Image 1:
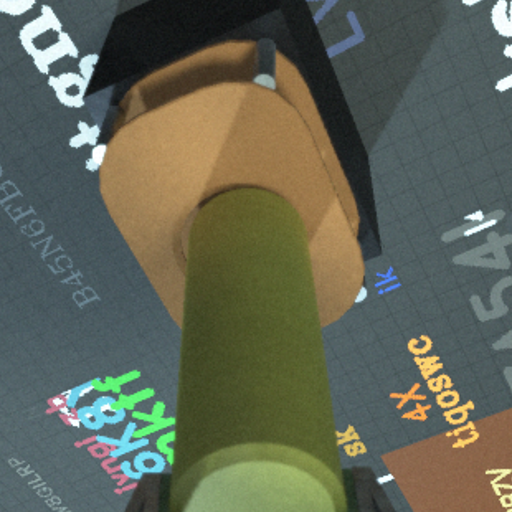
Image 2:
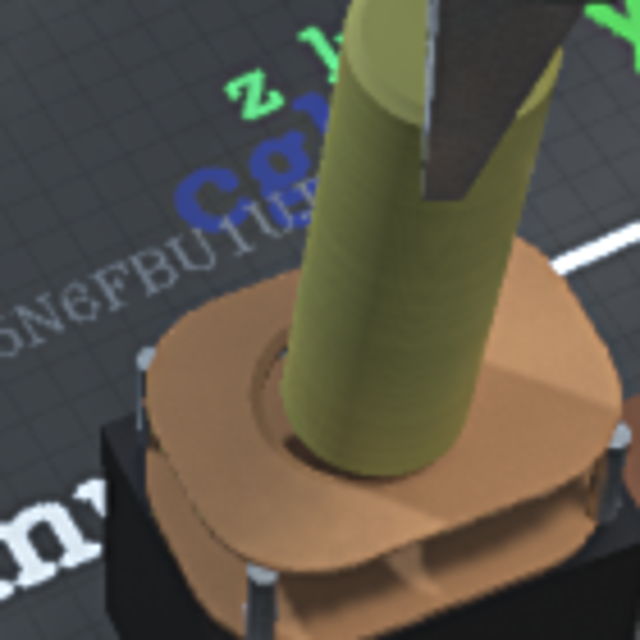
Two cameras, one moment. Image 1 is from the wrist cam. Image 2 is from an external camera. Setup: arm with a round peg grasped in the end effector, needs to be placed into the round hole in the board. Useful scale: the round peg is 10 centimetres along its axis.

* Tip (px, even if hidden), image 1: (247, 241)
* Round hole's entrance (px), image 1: (239, 245)
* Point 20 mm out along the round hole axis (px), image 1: (236, 289)
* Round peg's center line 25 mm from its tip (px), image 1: (249, 292)
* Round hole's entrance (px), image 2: (357, 395)
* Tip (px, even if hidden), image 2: (374, 399)
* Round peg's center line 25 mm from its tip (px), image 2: (392, 317)
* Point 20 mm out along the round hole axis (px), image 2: (363, 324)
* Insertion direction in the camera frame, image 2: [0.07, 0.54, 0.84]
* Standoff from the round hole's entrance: 2.1 mm
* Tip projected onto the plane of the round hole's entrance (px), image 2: (373, 406)
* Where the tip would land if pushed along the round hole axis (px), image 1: (248, 236)
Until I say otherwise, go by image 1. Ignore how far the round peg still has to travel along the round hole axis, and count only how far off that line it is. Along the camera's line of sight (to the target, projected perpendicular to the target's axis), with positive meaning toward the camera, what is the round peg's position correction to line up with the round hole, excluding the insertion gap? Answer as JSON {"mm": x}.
{"mm": -2.5}
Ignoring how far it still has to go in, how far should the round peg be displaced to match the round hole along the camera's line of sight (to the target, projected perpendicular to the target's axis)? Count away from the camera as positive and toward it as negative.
+2.5 mm
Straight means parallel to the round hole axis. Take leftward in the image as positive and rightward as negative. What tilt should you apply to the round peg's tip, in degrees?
-2°
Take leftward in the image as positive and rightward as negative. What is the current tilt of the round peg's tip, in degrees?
2°
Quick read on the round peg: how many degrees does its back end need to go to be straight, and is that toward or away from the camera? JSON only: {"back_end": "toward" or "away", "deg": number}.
{"back_end": "away", "deg": 4}
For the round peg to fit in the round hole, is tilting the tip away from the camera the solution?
No
